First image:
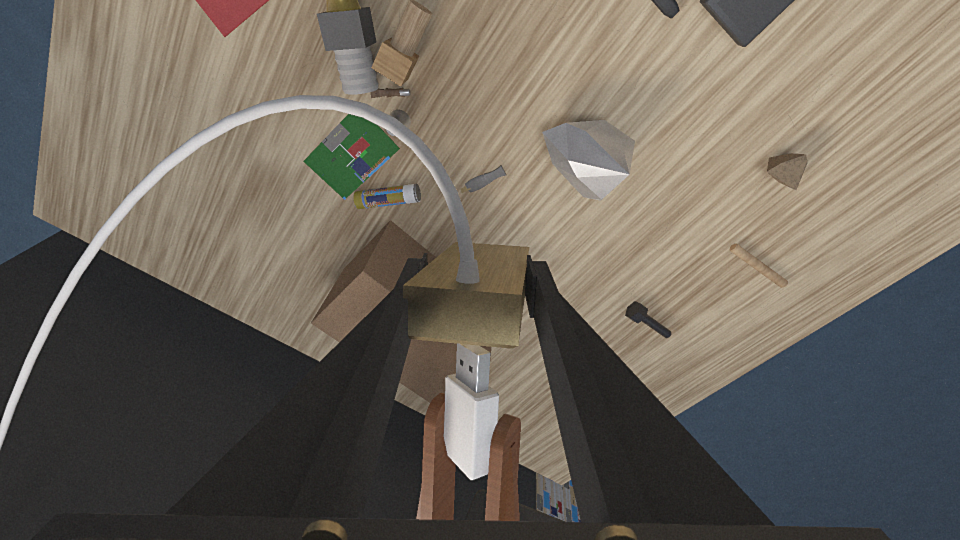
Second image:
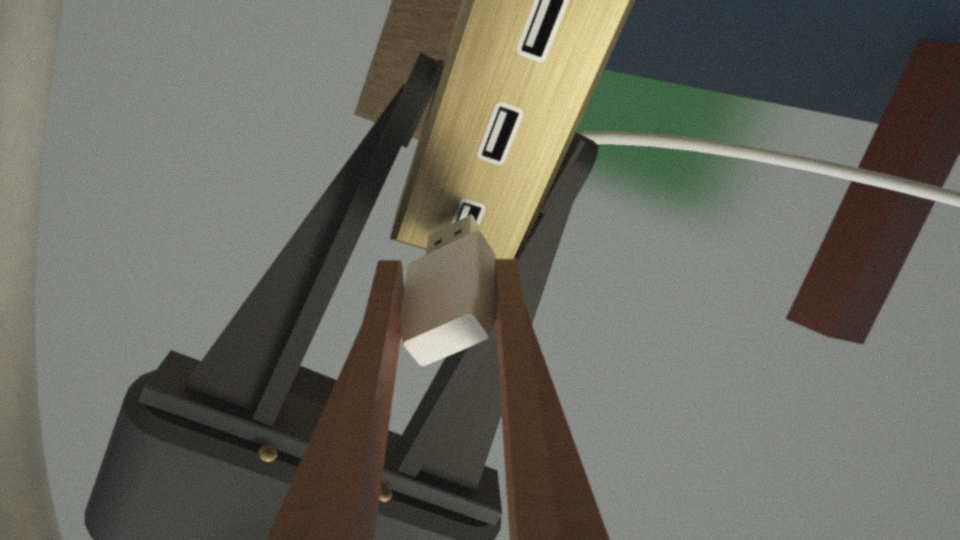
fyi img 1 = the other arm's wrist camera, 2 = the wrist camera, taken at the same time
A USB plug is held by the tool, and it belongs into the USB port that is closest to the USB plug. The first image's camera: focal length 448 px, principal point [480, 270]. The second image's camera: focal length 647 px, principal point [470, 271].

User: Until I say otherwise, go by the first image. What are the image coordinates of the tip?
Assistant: [473, 346]
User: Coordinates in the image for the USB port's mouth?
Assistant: [465, 332]
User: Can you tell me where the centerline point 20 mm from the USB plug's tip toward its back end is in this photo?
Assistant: [470, 408]
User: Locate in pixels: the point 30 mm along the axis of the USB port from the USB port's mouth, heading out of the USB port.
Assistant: [462, 422]
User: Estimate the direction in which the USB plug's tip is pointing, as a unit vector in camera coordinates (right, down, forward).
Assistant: [0.05, -0.98, -0.20]
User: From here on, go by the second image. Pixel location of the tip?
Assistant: [454, 231]
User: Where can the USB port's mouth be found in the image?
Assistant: [464, 225]
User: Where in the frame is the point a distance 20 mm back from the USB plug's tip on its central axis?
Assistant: [450, 281]
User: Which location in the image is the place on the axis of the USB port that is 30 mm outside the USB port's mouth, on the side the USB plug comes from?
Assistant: [461, 297]
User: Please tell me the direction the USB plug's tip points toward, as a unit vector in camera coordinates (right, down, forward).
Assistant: [0.02, -0.57, 0.82]
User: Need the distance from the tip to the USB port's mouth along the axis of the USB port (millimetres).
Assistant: 4.2
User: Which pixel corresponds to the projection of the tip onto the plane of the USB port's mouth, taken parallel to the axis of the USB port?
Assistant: [454, 223]
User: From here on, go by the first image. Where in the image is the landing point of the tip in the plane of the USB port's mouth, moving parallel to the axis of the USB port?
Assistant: [473, 333]
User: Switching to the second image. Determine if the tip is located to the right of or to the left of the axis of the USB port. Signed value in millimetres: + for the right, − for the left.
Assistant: -2.4
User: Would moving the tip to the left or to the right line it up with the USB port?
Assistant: right
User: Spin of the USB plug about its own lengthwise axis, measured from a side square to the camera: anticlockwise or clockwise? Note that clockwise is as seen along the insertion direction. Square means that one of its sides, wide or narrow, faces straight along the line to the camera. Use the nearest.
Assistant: anticlockwise
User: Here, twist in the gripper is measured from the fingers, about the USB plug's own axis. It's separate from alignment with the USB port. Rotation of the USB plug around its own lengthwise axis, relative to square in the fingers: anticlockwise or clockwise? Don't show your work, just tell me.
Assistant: anticlockwise
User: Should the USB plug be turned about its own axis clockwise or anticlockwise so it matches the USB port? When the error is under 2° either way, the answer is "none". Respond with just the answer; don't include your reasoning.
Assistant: anticlockwise
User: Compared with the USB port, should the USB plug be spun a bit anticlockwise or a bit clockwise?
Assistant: anticlockwise
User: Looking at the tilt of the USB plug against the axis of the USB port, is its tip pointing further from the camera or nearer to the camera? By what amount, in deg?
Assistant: 1.6° nearer
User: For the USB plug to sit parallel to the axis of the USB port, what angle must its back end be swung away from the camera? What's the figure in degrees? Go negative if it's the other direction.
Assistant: -1.6
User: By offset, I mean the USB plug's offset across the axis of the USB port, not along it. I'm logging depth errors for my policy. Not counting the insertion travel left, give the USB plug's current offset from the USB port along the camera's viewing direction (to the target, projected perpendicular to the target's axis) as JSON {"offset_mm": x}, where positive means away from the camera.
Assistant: {"offset_mm": -0.6}
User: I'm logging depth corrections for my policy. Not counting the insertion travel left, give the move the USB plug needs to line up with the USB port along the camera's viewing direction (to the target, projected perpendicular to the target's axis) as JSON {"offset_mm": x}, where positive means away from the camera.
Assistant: {"offset_mm": 0.6}
